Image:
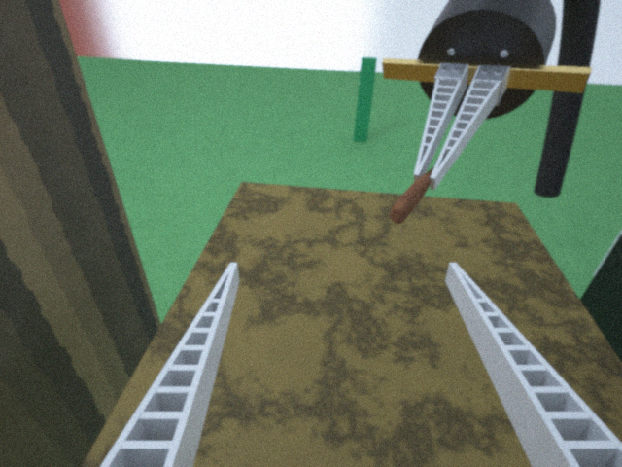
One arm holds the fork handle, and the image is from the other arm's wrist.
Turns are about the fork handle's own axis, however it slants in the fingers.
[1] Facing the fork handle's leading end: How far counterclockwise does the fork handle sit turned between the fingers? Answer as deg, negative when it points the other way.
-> -10
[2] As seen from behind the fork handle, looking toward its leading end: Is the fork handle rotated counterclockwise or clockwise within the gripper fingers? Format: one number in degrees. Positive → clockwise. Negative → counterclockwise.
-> -10
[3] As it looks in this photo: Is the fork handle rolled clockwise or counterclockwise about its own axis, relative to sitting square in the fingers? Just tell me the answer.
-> clockwise
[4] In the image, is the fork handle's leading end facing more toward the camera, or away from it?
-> toward
